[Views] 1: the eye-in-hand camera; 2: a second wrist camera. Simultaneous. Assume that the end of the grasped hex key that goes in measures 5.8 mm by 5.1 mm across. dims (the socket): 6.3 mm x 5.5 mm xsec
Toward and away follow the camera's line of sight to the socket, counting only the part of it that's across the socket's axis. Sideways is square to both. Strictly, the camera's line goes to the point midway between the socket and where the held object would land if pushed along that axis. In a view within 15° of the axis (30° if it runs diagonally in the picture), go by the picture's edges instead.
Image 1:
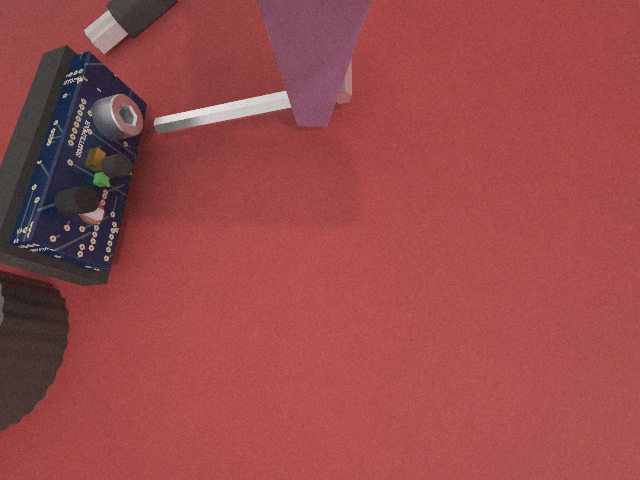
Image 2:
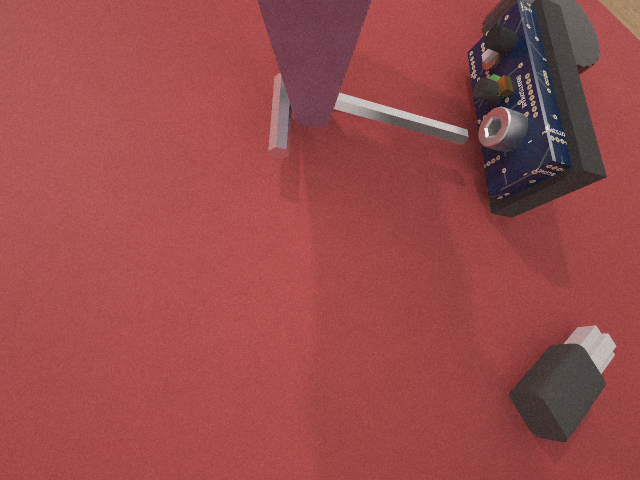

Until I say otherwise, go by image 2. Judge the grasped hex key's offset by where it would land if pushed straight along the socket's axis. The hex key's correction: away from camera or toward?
Toward the camera.
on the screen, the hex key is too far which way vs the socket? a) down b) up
a
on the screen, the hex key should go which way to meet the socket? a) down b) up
b
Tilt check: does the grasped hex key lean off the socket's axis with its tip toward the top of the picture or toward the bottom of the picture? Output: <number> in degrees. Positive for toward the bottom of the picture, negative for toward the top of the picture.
-1
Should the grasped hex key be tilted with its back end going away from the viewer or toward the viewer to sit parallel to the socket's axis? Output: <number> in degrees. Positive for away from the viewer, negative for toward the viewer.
-2
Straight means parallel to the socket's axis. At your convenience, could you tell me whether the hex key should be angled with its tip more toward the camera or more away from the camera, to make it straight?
Away
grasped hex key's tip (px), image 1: (158, 126)
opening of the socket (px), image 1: (128, 114)
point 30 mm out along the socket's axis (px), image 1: (206, 93)
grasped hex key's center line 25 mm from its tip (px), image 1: (222, 113)
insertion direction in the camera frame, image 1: [-0.95, 0.11, 0.31]
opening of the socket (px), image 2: (492, 126)
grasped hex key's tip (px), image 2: (463, 137)
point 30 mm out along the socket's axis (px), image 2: (418, 103)
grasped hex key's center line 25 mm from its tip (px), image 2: (401, 120)
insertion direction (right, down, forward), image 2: [0.93, 0.14, 0.35]
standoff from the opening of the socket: 5.0 mm
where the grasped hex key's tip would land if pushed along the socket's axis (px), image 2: (474, 140)
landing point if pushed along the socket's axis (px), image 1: (146, 129)
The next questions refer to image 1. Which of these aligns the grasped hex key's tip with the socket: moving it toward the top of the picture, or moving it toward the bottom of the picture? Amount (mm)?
5.8 mm up
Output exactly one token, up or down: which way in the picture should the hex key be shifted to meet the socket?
up
